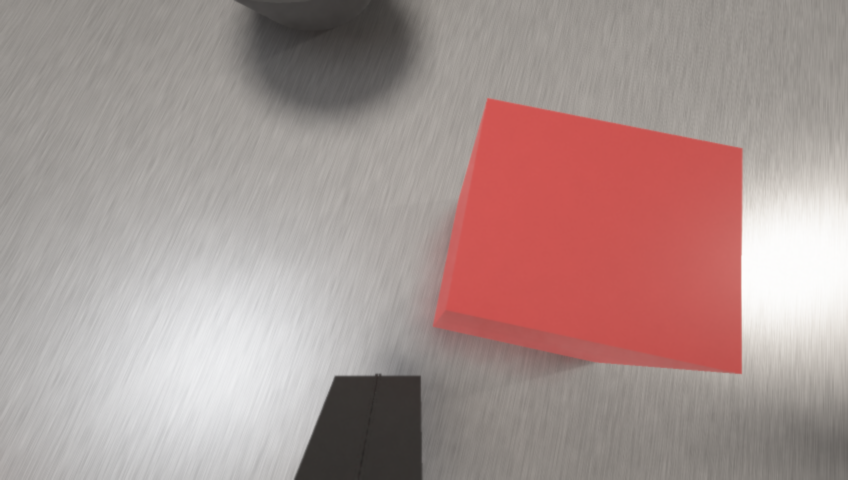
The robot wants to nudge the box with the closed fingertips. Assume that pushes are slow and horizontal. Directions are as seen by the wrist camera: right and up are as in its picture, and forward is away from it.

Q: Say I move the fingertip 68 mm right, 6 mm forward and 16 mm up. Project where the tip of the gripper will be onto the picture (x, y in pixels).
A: (616, 348)

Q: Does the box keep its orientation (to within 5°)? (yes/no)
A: no

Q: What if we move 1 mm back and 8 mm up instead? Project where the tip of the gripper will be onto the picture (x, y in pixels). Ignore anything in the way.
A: (378, 386)
